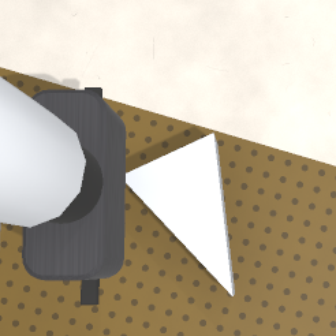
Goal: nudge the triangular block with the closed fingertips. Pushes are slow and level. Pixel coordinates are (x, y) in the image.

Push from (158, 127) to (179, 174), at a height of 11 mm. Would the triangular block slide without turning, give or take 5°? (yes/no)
yes
